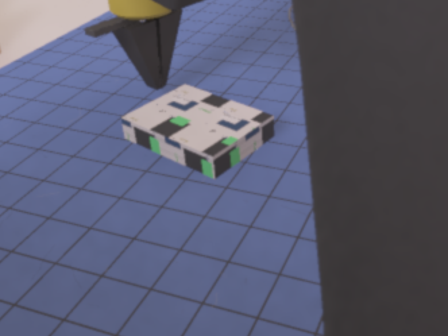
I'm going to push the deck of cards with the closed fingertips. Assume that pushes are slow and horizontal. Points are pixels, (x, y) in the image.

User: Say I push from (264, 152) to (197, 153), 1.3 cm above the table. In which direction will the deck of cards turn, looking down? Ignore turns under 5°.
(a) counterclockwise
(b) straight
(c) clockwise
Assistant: c
